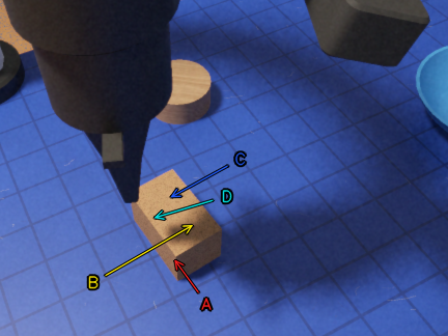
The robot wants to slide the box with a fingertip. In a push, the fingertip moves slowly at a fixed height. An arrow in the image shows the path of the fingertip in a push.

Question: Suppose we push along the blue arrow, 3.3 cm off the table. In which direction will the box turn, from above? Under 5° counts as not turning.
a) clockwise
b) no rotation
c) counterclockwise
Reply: c
